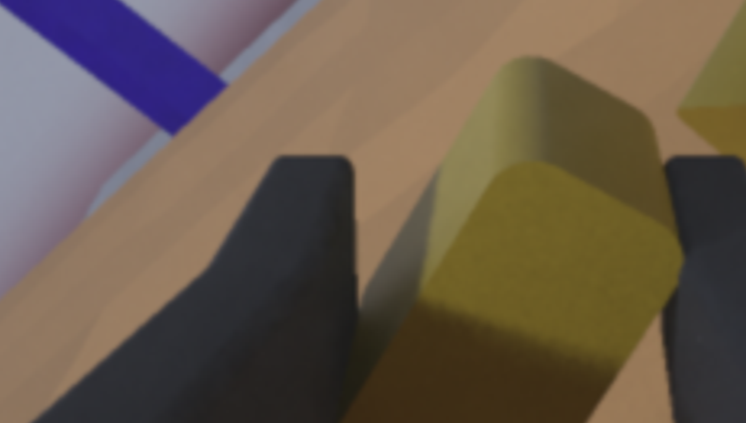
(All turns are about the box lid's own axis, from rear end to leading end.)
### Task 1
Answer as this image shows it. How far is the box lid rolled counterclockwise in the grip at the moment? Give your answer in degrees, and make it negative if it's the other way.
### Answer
-30.5
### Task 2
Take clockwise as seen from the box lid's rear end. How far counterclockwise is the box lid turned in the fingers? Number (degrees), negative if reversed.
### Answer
-30.5
